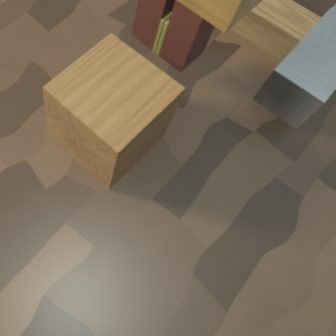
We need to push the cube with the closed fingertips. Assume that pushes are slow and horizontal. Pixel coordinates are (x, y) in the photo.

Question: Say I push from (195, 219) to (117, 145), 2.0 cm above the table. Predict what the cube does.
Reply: It slides, and turns clockwise by about 5° (seen from above).
